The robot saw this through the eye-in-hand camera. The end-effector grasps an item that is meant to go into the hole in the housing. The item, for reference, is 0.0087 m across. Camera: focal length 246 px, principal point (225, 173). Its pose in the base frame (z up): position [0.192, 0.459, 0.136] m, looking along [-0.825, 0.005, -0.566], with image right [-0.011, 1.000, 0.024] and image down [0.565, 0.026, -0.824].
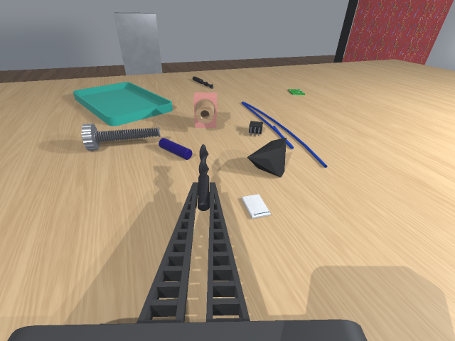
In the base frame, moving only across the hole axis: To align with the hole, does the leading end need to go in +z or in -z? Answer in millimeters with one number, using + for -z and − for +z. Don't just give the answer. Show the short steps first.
Move right ≈ -2.4 mm, along [-0.04, 0.99, -0.11]
Move away from the camera ≈ -1.6 mm, along [0.00, -0.11, -0.99]
z: -2.4 × -0.11 + -1.6 × -0.99 = 1.8 mm
Final answer: -1.8
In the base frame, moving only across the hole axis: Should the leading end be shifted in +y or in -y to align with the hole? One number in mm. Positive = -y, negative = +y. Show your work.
Move right ≈ -2.4 mm, along [-0.04, 0.99, -0.11]
Move away from the camera ≈ -1.6 mm, along [0.00, -0.11, -0.99]
y: -2.4 × 0.99 + -1.6 × -0.11 = -2.2 mm
Final answer: +2.2
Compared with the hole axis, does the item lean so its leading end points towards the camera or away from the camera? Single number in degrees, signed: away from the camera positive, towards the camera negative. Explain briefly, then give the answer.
If it were straight, the item would be seen about 29° from end-on
It's seen about 35° from end-on
Its tail end leans 35 - 29 = 6° away from the camera, so its leading end points towards the camera
Final answer: -6
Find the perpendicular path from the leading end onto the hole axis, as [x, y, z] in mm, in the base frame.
[0.1, -2.2, 1.8]
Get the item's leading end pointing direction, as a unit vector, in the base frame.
[-0.99, -0.07, 0.11]
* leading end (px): (204, 148)
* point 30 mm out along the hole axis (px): (203, 125)
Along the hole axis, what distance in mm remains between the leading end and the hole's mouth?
Unclear at this size: about 68 to 99 mm. A closer look would settle it.
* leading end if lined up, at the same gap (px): (201, 146)
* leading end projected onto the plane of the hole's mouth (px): (206, 116)
